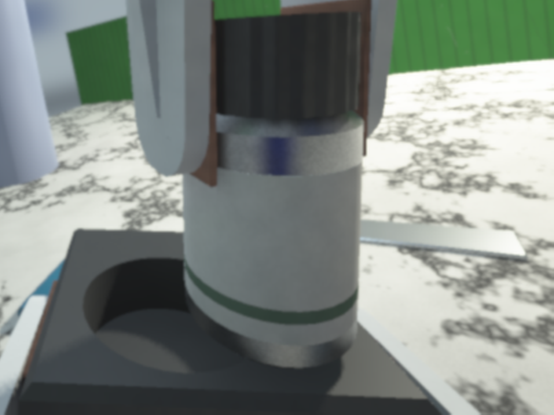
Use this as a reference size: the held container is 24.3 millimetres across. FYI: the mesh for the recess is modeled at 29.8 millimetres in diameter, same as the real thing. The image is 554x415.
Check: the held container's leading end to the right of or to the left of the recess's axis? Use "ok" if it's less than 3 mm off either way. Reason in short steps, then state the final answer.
Leading end at (264, 312), recess at (171, 301)
Gap along the axis ≈ 1.2 mm
Pushed straight in, it lands at (264, 319)
Its miss has a component of 94.4 px right
Scale that way ≈ 6.5 px/mm
Offset = 94.4 / 6.5 = 14.5 mm
Final answer: right

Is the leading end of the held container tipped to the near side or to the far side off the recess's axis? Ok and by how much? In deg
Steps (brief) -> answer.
If it were straight, the held container would be seen about 59° from end-on
It's seen about 53° from end-on
Its tail end leans 59 - 53 = 6° to the near side, so its leading end points to the far side
Final answer: 6° to the far side
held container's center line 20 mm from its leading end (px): (264, 190)
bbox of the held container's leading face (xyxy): [198, 272, 339, 367]
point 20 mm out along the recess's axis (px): (174, 184)
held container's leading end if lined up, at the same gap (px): (171, 295)
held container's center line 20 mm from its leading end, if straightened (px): (269, 186)
